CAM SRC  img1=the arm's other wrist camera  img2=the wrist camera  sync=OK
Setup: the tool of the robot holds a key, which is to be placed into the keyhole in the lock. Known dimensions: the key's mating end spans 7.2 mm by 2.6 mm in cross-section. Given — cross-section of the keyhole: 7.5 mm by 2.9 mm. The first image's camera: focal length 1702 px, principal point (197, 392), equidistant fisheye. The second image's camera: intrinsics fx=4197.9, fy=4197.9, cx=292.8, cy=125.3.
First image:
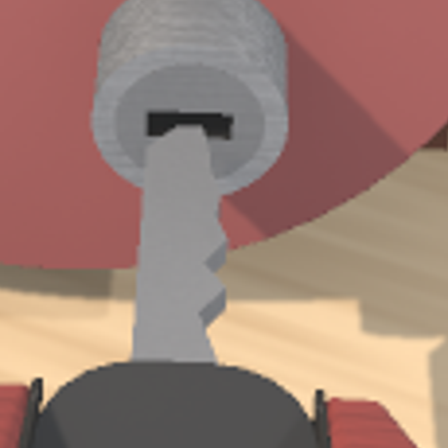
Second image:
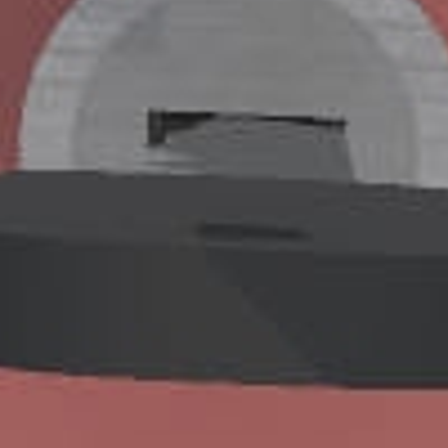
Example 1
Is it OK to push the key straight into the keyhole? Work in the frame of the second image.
Yes. It's lined up and straight, so guide it straight in.
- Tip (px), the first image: (189, 138)
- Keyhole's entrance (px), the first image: (189, 124)
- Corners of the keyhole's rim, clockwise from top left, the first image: (146, 110), (233, 114), (231, 139), (146, 135)
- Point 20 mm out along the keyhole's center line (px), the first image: (182, 281)
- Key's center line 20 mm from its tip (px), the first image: (182, 298)
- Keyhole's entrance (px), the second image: (245, 151)
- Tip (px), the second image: (244, 153)
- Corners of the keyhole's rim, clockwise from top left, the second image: (148, 109), (346, 118), (342, 193), (145, 184)
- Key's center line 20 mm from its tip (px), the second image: (241, 206)
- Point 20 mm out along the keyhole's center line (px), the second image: (243, 206)
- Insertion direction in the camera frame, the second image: [-0.01, -0.08, 1.00]
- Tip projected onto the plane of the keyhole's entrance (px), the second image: (244, 148)
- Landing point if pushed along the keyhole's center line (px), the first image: (190, 125)
